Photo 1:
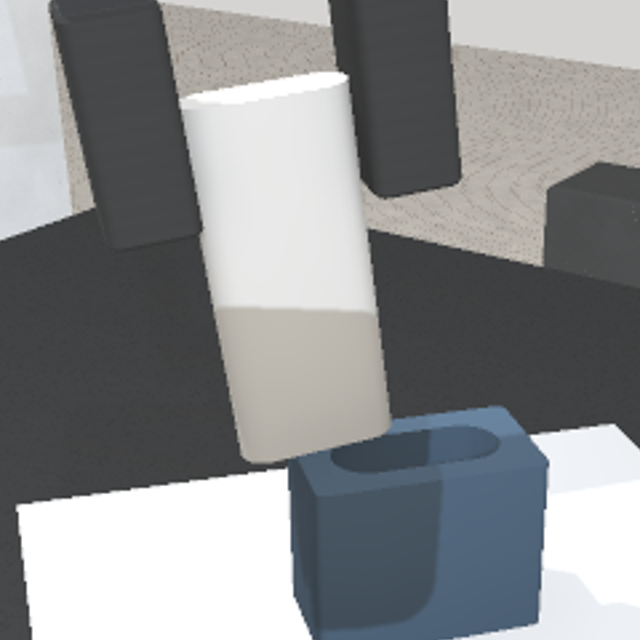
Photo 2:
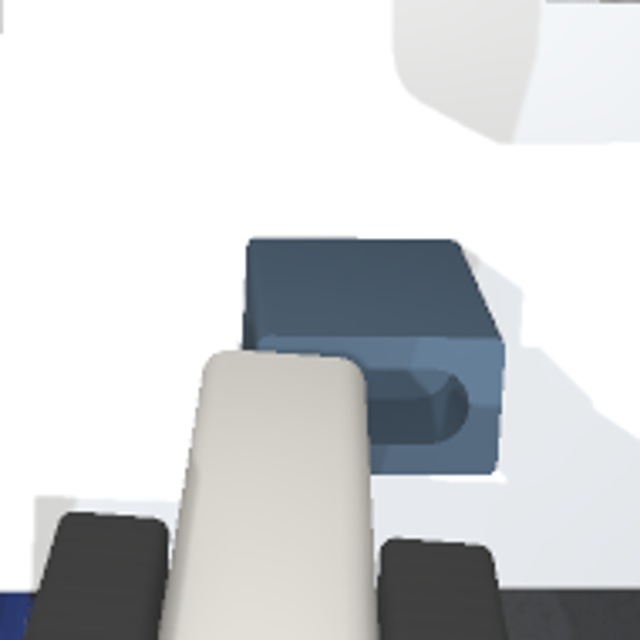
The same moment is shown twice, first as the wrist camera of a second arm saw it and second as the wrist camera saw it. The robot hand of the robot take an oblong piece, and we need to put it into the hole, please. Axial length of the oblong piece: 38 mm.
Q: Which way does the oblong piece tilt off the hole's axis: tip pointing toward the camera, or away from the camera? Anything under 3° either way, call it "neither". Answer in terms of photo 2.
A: neither

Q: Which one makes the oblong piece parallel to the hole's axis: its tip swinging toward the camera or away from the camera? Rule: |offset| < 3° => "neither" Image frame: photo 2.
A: neither

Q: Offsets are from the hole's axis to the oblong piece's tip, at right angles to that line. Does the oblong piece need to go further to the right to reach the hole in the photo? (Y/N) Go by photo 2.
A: Y

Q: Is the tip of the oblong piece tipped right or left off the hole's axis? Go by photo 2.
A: right

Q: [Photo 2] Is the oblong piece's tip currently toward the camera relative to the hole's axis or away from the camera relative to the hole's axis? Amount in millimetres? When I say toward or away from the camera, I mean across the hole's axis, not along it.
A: toward, 5.7 mm

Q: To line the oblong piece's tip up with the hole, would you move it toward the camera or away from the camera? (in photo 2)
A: away

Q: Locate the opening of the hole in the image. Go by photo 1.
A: (415, 448)

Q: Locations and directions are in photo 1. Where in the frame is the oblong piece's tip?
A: (316, 437)

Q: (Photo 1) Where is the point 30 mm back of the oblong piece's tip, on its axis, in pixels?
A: (274, 169)

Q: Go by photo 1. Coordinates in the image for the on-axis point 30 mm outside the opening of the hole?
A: (418, 178)

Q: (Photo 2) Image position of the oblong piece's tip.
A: (283, 381)

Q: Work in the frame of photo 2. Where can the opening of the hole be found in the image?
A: (378, 406)

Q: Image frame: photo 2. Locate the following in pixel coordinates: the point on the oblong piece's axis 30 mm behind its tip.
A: (270, 614)

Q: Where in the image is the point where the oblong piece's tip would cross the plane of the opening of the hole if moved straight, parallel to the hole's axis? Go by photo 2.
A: (282, 374)

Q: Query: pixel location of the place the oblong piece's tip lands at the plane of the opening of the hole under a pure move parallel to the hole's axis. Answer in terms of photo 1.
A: (317, 446)
